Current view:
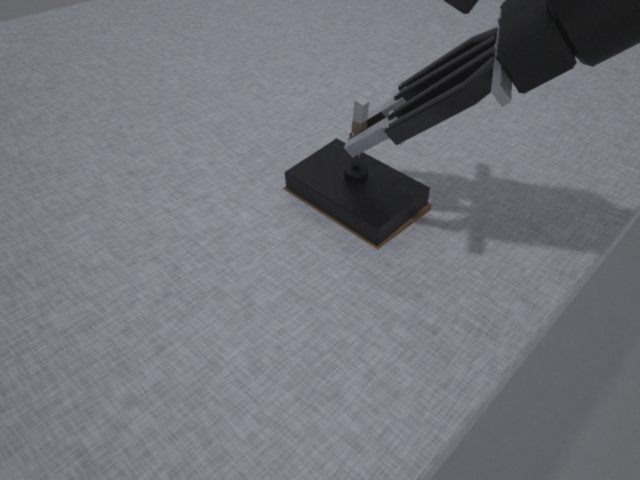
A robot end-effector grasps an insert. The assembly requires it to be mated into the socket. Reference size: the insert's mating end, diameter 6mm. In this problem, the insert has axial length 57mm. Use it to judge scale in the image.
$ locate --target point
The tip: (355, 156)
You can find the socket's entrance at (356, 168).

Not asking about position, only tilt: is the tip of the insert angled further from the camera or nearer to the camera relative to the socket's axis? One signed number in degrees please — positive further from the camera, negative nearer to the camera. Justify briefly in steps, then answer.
If it were straight, the insert would be seen about 53° from end-on
It's seen about 45° from end-on
Its back end leans 53 - 45 = 8° nearer to the camera, so its tip points further from the camera
=> 8

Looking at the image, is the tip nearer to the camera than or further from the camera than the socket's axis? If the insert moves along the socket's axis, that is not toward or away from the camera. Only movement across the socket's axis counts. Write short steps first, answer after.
Tip at (355, 156), socket at (356, 168)
Gap along the axis ≈ 3.8 mm
Pushed straight in, it lands at (355, 160)
Its miss has a component of 8.2 px further from the camera
Scale that way ≈ 0.77 px/mm
Offset = 8.2 / 0.77 = 10.6 mm
=> further

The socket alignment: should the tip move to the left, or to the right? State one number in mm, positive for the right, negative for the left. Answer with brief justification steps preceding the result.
Tip at (355, 156), socket at (356, 168)
Gap along the axis ≈ 3.8 mm
Pushed straight in, it lands at (355, 160)
Its miss has a component of 0.5 px to the left
Scale that way ≈ 1.24 px/mm
Offset = 0.5 / 1.24 = 0.4 mm
=> 0.4
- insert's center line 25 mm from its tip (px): (358, 133)
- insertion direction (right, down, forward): [0.03, 0.69, 0.72]
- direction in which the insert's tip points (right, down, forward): [-0.02, 0.59, 0.81]
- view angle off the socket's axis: 51°
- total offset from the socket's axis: 10.6 mm
